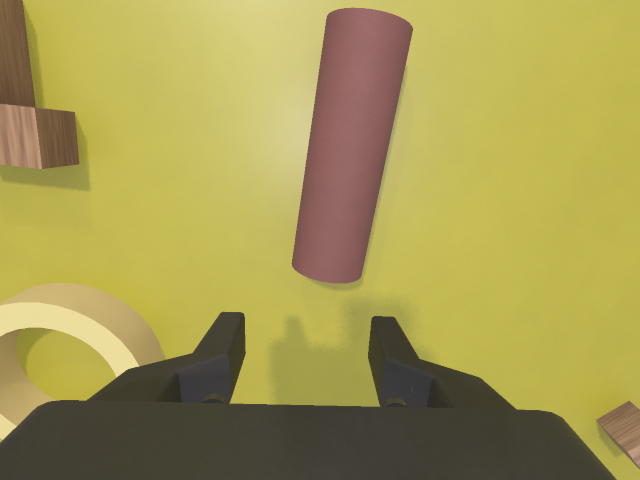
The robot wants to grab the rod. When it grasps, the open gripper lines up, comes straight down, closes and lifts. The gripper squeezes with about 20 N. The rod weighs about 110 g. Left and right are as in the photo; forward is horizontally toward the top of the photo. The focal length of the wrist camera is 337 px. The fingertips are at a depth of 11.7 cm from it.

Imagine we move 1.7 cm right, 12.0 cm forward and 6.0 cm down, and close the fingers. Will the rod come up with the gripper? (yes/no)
no
